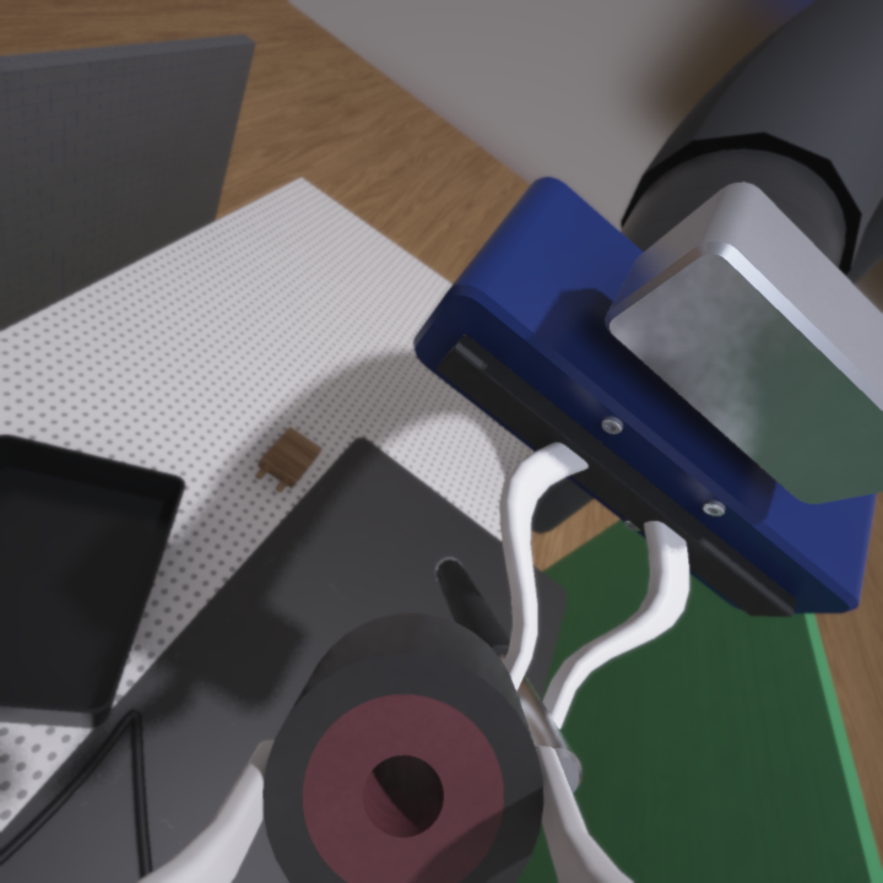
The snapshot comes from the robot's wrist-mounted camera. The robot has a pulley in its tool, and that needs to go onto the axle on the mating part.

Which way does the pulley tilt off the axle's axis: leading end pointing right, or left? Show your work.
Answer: Leading end at (410, 722)
10 mm back along its center line: (407, 759)
If it were straight, that would be at (414, 760)
The difference has a component of 6.9 px left
At about 7.44 px/mm, that's 6.9 / 7.44 = 0.9 mm
Its tail end leans asin(0.9 / 10) = 5° that way, so its leading end points right
Answer: right
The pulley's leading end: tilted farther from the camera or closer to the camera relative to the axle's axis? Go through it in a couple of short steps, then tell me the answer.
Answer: Leading end at (410, 722)
10 mm back along its center line: (407, 759)
If it were straight, that would be at (414, 760)
The difference has a component of 3.9 px closer to the camera
At about 7.15 px/mm, that's 3.9 / 7.15 = 0.5 mm
Its tail end leans asin(0.5 / 10) = 3° that way, so its leading end points farther from the camera
Answer: farther
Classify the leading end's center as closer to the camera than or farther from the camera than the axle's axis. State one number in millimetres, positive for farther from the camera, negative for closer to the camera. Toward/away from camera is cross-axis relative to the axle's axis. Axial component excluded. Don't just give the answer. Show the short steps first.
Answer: Leading end at (410, 722), axle at (557, 778)
Gap along the axis ≈ 5.7 mm
Pushed straight on, it lands at (409, 705)
Its miss has a component of 124.5 px closer to the camera
Scale that way ≈ 5.79 px/mm
Offset = 124.5 / 5.79 = 21.5 mm
Answer: -21.5
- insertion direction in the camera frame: [-0.11, 0.01, 0.99]
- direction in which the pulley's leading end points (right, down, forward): [-0.01, 0.03, 1.00]
